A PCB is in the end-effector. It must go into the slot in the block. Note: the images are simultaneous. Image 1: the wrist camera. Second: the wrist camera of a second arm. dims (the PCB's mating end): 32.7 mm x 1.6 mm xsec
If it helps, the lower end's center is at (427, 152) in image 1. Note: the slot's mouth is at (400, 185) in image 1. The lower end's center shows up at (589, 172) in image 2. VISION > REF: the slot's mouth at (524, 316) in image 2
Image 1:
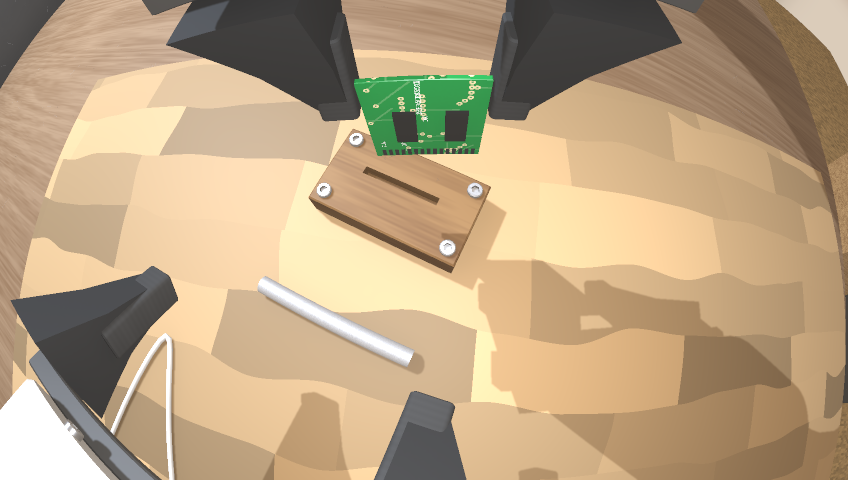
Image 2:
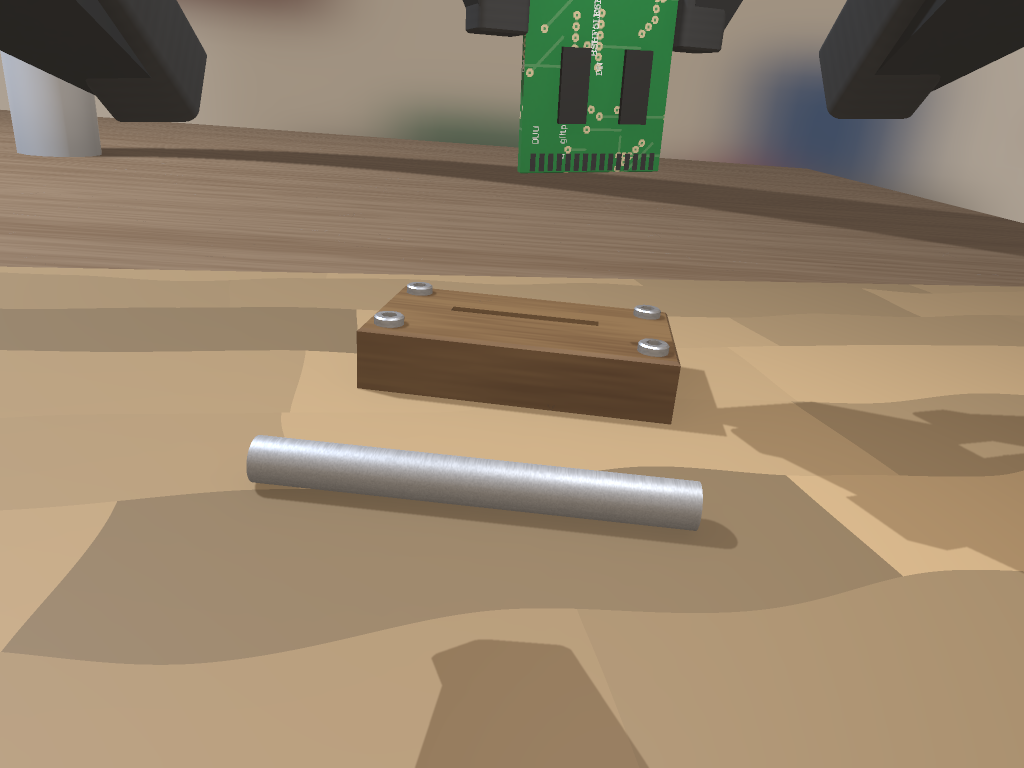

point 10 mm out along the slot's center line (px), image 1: (398, 174)
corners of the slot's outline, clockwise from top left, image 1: (366, 166), (439, 198), (436, 205), (362, 172)
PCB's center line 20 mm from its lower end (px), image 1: (425, 117)
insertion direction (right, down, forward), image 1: [-0.01, 0.28, 0.96]
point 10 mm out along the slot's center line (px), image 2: (528, 274)
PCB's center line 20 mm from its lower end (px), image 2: (597, 72)
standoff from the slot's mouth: 33.6 mm
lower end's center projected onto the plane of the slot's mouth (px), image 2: (573, 320)
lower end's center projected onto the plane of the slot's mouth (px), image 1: (426, 194)
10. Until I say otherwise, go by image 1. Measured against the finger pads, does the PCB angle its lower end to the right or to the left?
right
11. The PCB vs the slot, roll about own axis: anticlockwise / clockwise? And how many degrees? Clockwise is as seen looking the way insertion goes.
anticlockwise, 26°
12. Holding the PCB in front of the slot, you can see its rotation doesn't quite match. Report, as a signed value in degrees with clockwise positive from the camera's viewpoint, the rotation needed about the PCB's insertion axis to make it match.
+26 degrees
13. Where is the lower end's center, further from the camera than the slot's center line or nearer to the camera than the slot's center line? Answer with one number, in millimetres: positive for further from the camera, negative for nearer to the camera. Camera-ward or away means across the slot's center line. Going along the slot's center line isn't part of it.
-4.7
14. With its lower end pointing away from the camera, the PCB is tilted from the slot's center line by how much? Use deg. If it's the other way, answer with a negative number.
2
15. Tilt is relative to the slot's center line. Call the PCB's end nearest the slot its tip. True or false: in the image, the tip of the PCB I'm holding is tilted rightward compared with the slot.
True
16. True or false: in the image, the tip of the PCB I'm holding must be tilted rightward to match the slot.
False
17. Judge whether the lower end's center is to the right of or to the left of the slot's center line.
right
